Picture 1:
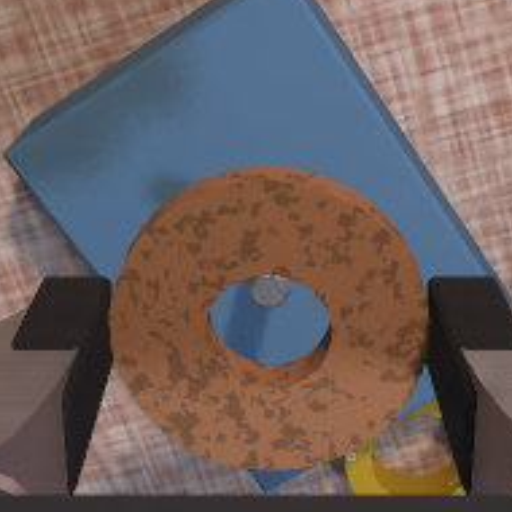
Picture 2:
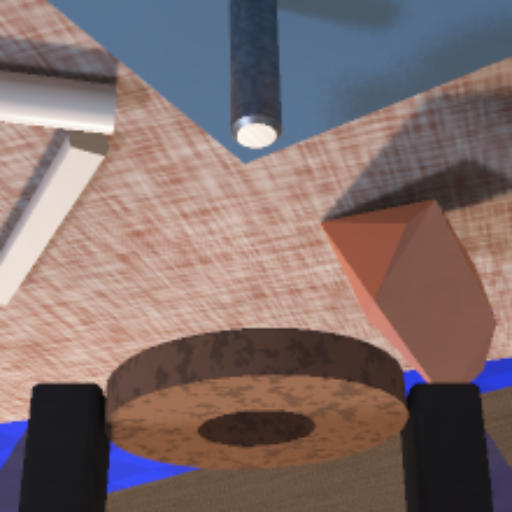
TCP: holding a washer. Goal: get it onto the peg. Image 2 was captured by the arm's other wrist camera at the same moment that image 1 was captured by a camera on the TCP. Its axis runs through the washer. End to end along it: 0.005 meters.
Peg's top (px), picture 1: (268, 291)
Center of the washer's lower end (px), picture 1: (270, 310)
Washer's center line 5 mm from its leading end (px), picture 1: (268, 331)
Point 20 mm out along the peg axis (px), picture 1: (265, 359)
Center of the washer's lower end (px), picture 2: (255, 386)
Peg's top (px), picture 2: (256, 136)
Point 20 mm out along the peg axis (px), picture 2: (260, 278)
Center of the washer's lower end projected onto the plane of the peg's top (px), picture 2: (250, 187)
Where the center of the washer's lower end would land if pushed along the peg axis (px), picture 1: (274, 218)
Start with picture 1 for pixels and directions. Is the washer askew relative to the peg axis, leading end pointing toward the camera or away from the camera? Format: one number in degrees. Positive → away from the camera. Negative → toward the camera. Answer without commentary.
-0.3
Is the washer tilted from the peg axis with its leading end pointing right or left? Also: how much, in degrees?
1.2° right
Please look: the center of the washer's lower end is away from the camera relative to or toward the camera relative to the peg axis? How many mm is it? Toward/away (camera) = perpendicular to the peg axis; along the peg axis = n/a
12 mm toward
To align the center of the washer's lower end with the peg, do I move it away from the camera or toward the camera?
Away
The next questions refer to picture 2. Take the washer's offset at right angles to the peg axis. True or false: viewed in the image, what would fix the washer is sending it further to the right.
True
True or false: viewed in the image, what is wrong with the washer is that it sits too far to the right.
False
